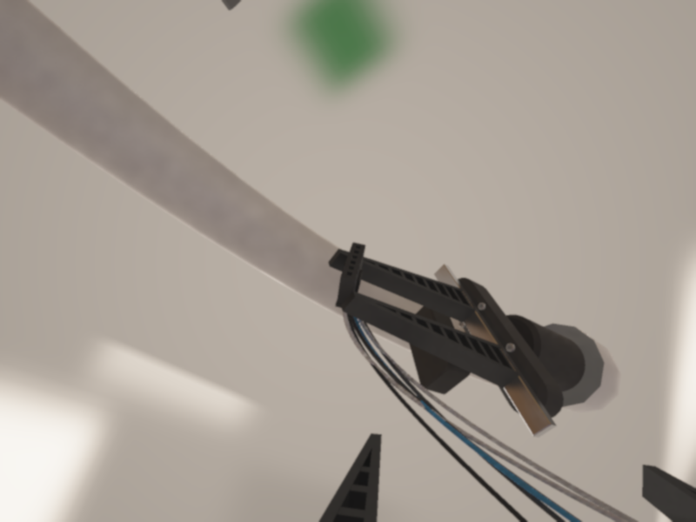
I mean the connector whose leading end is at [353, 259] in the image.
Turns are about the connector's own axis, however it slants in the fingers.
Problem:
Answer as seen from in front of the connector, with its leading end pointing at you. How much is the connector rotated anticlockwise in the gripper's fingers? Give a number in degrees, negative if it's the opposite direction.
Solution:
-25
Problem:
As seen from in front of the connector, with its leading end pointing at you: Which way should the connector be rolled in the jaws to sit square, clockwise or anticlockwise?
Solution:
anticlockwise
